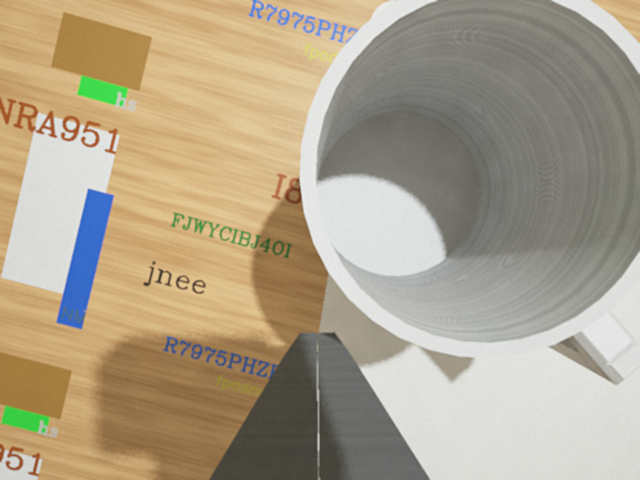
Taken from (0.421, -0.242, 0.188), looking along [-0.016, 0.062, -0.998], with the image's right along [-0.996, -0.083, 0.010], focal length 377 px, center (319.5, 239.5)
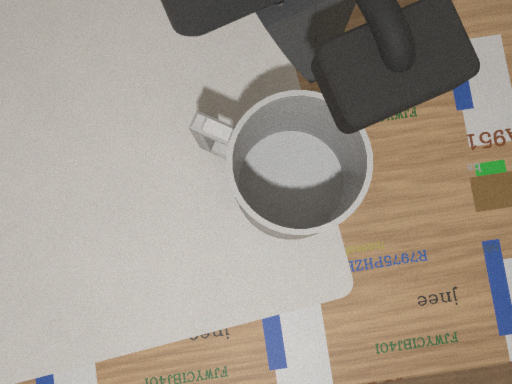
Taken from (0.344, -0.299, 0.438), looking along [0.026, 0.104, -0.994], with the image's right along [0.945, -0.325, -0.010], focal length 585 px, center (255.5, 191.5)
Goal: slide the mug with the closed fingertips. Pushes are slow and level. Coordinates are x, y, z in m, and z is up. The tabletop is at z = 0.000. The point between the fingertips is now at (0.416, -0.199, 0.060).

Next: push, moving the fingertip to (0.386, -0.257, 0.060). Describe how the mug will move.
It slides, and turns clockwise by about 15° (seen from above).
